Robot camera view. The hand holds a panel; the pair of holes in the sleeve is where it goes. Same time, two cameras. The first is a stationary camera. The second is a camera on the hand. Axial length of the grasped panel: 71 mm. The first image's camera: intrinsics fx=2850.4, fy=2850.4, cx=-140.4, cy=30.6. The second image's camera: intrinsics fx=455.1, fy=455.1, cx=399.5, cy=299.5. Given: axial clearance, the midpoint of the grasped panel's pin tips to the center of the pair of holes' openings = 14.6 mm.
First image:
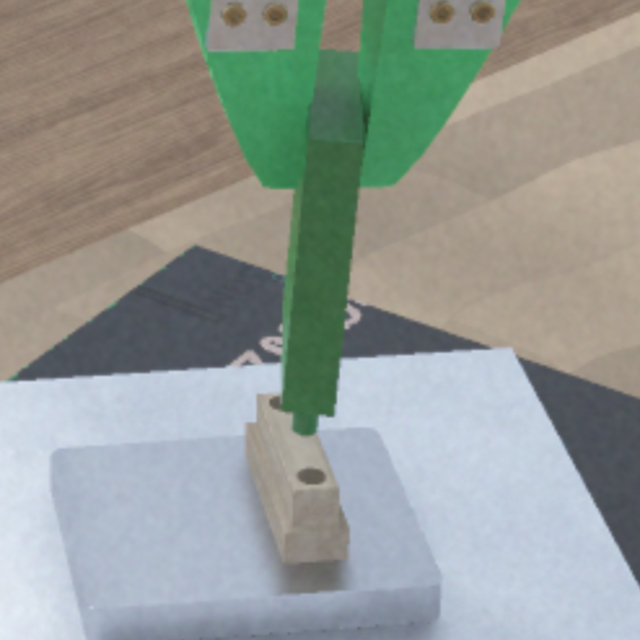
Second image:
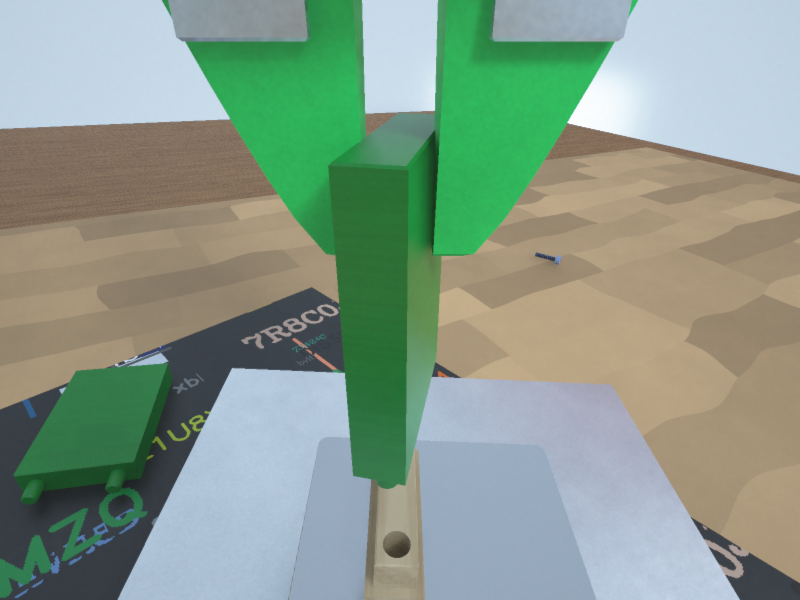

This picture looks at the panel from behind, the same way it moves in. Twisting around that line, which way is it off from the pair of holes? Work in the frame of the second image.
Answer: Clockwise.

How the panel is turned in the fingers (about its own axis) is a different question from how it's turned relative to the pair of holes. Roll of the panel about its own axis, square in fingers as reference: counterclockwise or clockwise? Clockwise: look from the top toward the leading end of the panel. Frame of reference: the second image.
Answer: Clockwise

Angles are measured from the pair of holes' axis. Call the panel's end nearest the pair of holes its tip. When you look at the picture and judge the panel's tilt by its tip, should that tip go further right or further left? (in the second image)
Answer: The tip should go further left.

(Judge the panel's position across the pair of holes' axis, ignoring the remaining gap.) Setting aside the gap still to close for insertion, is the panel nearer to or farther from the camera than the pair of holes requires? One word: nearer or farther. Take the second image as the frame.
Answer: farther

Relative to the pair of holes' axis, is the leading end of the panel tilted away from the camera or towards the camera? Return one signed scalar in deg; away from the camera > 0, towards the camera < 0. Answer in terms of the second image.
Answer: 0

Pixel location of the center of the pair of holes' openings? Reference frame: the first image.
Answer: (297, 439)

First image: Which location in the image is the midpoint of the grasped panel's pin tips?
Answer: (304, 394)

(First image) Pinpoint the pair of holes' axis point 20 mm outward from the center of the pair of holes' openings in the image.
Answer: (300, 359)

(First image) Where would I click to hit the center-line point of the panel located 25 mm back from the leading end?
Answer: (314, 291)

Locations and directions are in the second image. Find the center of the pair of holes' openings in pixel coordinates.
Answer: (397, 489)

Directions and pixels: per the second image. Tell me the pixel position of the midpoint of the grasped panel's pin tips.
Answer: (401, 432)

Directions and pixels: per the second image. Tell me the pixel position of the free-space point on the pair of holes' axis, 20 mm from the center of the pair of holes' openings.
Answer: (401, 433)

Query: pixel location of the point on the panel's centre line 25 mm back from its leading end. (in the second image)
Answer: (401, 351)

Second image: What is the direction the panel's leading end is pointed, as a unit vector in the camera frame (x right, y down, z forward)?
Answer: [0.00, 0.86, 0.51]

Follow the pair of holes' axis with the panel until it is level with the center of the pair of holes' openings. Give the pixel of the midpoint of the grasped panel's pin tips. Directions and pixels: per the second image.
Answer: (397, 471)

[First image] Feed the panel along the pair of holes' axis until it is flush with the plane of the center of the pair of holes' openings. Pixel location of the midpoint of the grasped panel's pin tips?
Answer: (301, 453)

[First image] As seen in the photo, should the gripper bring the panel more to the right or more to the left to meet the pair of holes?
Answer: It should bring it more to the left.
